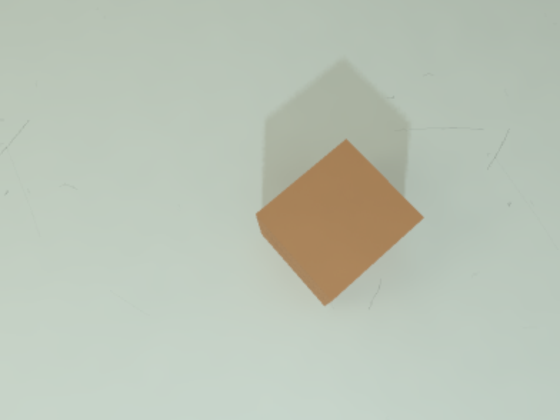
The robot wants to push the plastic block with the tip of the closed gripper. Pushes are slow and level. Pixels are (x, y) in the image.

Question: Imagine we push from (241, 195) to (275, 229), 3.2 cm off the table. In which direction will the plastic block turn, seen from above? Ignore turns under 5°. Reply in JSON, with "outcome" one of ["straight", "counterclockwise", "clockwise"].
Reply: {"outcome": "counterclockwise"}
